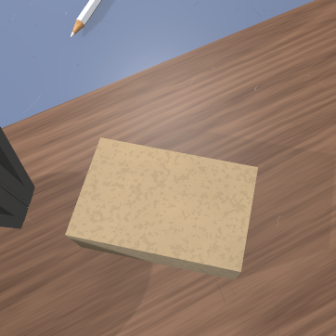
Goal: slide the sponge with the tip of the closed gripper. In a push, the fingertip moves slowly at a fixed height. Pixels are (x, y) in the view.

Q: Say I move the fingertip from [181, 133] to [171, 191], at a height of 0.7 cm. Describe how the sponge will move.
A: It slides along with almost no turn.
